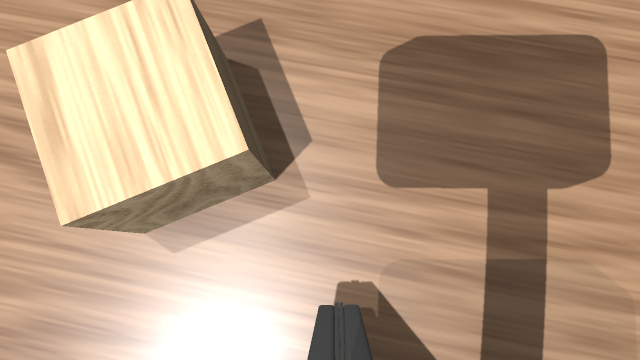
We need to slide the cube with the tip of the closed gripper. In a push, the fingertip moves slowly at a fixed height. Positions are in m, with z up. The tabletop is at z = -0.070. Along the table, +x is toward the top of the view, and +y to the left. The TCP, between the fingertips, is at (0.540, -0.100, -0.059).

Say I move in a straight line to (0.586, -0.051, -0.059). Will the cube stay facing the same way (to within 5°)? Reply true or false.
false
